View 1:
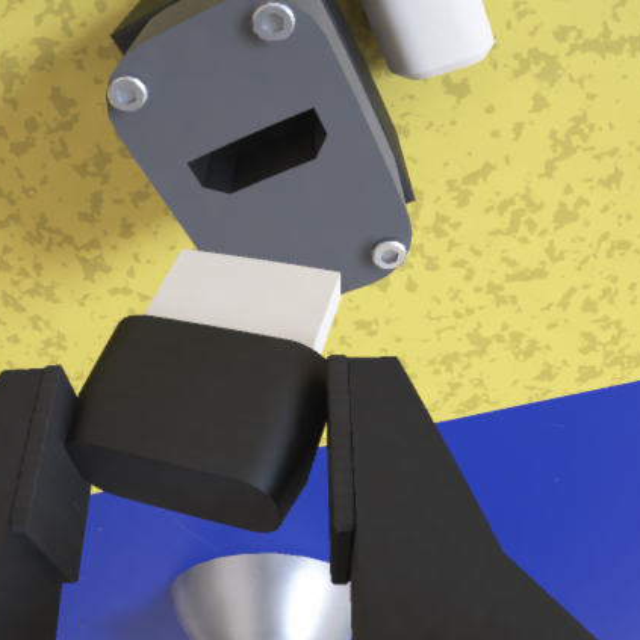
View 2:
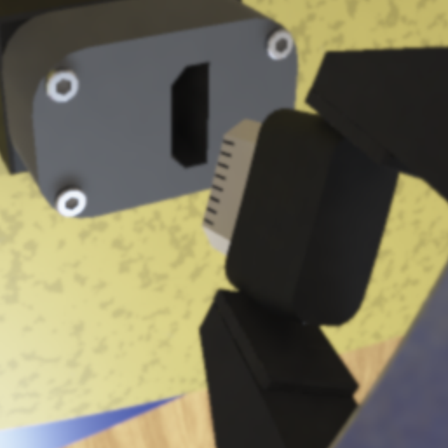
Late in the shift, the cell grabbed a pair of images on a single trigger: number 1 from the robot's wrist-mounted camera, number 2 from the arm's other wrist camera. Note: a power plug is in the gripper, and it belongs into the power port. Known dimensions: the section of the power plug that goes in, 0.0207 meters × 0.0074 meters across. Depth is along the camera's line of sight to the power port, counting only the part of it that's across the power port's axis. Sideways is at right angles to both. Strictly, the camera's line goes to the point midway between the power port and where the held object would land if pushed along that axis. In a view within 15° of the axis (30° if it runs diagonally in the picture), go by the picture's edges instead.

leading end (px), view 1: (262, 279)
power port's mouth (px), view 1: (260, 156)
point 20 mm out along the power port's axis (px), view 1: (253, 223)
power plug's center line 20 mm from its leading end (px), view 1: (206, 402)
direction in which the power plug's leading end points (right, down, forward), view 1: [0.28, -0.82, 0.49]
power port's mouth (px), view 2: (190, 118)
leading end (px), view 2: (232, 184)
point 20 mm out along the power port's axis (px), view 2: (243, 167)
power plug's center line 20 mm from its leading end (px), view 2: (300, 212)
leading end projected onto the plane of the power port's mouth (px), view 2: (165, 118)
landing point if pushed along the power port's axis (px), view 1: (269, 184)

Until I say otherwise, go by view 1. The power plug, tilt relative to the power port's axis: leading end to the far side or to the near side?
near side

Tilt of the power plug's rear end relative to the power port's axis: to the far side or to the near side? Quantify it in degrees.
10° to the far side

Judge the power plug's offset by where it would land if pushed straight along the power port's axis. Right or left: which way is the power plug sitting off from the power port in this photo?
right

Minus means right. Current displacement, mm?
-2 mm

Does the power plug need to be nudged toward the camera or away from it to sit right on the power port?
Toward it

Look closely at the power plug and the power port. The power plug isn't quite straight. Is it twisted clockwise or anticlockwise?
clockwise

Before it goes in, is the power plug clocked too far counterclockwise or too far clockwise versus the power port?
clockwise

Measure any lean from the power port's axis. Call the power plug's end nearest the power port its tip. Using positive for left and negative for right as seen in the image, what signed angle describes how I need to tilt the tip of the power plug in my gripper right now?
15°

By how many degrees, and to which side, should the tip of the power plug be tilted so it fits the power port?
15° to the left

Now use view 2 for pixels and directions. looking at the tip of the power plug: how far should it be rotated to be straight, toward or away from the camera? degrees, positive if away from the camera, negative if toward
-14°

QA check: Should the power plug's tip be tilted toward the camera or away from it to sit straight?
The tip should be tilted 14° toward the camera.
